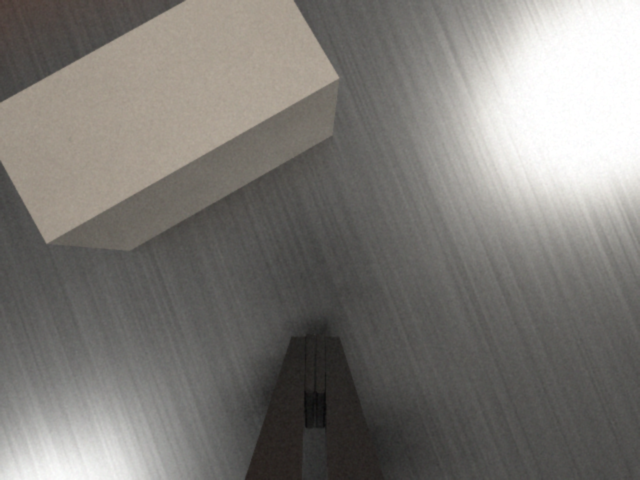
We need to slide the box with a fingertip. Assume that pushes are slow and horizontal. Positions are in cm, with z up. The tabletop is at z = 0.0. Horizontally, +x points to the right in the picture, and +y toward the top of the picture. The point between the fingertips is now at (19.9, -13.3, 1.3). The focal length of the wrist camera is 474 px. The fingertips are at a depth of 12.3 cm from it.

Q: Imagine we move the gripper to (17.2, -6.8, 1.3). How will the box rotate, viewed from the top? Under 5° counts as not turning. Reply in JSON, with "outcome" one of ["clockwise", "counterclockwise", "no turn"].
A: {"outcome": "counterclockwise"}

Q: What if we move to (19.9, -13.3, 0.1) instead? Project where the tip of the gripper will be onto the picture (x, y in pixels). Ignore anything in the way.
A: (315, 345)
